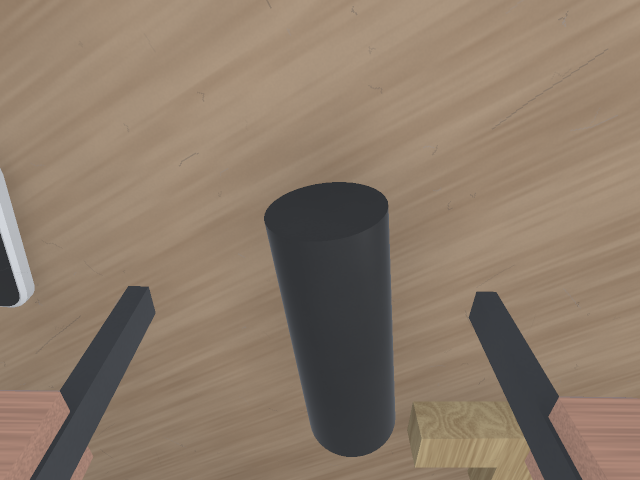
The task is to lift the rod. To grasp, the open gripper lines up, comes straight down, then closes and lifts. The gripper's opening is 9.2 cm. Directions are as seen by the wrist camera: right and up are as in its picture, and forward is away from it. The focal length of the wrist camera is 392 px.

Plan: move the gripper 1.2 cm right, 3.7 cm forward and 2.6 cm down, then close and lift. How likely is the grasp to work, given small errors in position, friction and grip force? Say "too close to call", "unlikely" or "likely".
too close to call

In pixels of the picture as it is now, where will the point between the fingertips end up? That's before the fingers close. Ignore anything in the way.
(346, 353)

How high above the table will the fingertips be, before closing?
2.8 cm

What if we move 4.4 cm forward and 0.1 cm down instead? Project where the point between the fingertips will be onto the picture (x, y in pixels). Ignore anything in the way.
(315, 285)

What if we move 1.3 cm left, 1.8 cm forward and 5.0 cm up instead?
(275, 143)

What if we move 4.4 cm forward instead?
(315, 283)

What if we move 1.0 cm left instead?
(280, 299)

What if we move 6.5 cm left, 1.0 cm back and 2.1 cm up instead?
(66, 226)

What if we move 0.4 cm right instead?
(327, 299)
